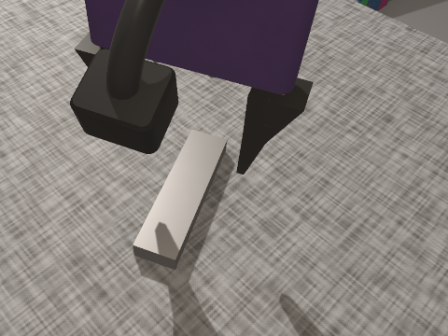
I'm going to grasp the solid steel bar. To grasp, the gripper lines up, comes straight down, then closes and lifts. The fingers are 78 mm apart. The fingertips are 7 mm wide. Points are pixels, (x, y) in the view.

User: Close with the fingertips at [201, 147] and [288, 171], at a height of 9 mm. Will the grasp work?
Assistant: No.
